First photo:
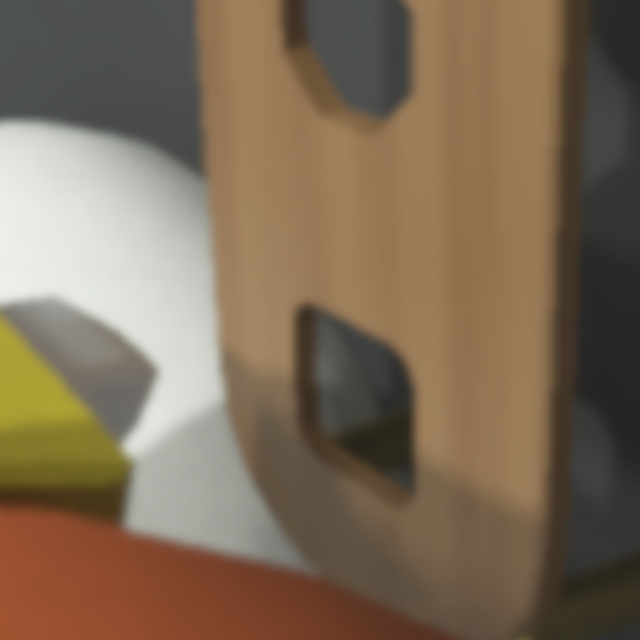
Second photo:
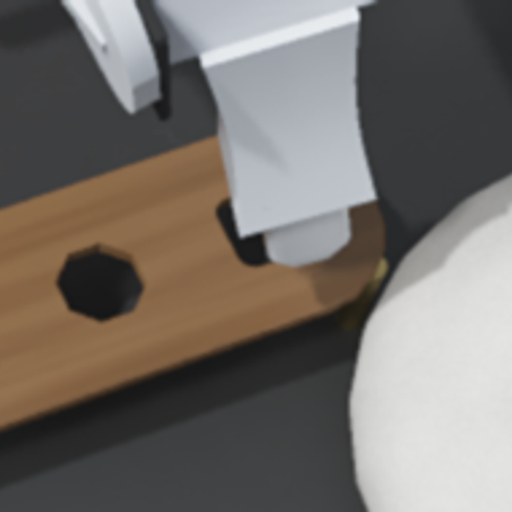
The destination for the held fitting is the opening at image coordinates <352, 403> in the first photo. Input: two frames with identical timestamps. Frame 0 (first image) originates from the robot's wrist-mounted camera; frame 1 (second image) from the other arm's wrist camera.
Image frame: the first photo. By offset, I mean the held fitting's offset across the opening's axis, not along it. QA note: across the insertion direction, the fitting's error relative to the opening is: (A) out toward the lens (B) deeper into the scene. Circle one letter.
B

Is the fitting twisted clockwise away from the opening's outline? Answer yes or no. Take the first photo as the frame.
Yes

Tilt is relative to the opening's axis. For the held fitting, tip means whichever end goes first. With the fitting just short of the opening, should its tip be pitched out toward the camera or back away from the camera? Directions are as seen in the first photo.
Out toward the camera

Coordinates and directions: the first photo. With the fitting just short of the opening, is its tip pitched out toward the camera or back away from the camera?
Back away from the camera

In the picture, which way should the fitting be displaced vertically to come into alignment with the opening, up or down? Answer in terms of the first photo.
Down

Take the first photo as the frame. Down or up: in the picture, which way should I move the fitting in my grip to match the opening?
down

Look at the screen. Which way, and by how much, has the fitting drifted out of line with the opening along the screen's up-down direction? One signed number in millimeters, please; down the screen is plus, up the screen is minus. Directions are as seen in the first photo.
-7.9 mm

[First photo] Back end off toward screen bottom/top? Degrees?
Toward screen top, 6°

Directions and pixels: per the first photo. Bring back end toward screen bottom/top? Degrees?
Toward screen bottom, 6°
